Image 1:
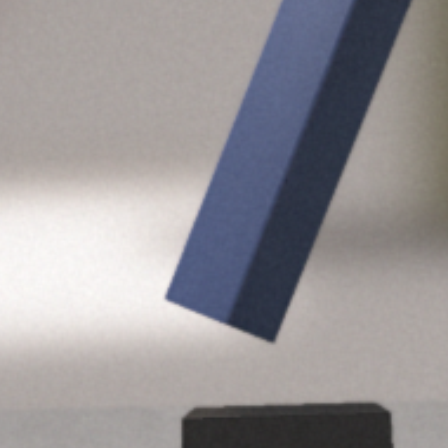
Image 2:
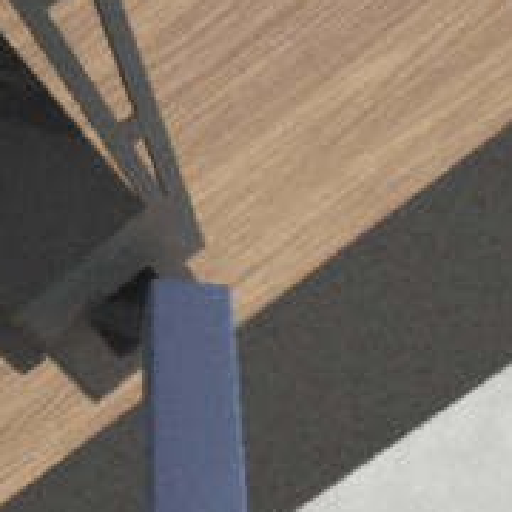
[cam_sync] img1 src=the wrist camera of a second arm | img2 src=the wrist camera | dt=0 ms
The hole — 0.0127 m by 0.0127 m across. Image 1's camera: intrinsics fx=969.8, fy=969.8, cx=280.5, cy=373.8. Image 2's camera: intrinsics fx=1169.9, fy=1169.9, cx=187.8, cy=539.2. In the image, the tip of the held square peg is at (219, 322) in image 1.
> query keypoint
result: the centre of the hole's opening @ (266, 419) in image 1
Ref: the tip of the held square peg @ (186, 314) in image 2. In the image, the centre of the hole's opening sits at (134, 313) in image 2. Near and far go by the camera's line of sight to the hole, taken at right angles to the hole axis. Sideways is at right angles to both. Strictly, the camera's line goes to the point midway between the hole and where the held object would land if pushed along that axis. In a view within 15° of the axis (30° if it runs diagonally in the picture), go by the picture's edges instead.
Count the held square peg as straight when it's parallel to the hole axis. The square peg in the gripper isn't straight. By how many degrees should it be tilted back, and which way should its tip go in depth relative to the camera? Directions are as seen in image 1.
13.5°, tip toward the camera

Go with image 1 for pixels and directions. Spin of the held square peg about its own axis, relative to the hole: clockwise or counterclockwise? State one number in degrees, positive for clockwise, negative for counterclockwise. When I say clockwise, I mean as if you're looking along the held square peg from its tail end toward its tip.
33.8
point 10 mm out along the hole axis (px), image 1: (264, 346)
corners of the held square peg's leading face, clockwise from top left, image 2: (149, 278), (232, 285), (221, 348), (141, 342)
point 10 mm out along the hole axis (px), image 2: (164, 354)
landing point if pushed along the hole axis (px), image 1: (221, 413)
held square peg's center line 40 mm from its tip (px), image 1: (335, 31)
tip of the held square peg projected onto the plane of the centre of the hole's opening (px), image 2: (147, 265)

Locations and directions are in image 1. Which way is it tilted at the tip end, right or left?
left

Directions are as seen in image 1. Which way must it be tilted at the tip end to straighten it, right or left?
right
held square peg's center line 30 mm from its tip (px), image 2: (191, 473)

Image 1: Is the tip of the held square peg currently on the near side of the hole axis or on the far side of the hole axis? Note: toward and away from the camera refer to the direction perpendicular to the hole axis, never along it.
near side

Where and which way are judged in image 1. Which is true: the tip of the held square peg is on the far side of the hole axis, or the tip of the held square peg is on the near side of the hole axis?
near side
